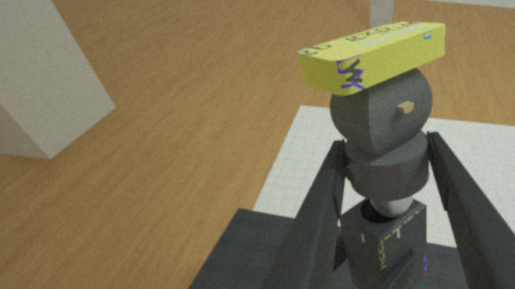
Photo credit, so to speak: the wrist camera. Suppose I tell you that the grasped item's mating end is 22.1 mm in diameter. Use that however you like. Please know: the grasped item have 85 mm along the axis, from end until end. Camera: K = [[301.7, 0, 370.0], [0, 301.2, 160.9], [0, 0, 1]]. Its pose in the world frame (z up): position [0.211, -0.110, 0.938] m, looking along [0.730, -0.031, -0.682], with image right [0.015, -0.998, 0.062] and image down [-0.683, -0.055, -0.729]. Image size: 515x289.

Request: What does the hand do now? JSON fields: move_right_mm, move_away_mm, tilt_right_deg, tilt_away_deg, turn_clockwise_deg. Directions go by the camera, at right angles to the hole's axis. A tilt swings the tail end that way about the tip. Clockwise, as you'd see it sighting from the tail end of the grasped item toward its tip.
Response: {"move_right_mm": -6.2, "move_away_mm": -0.3, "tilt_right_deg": 1, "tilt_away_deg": 0, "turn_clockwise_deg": 0}

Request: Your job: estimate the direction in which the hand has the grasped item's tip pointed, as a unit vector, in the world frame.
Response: [-0.17, -0.19, -0.97]

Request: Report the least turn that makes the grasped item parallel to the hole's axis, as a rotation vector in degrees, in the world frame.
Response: [1, 0, 0]

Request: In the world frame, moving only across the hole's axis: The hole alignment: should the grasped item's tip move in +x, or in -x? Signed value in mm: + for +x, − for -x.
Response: -0.6

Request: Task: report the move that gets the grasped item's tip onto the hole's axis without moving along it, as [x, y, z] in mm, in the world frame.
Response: [-0.6, 6.1, -0.9]

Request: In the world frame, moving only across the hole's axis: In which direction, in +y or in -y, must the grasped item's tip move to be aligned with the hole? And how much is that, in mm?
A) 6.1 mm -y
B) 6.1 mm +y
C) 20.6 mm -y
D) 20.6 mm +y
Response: B
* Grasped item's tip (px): (392, 206)
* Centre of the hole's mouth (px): (381, 208)
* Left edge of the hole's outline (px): (360, 210)
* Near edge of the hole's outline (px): (382, 223)
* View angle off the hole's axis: 48°
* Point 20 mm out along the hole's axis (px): (377, 178)

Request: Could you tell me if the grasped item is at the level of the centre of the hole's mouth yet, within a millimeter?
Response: Yes
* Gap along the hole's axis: 0.3 mm
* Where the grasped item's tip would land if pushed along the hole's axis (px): (392, 206)
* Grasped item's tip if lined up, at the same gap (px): (381, 207)
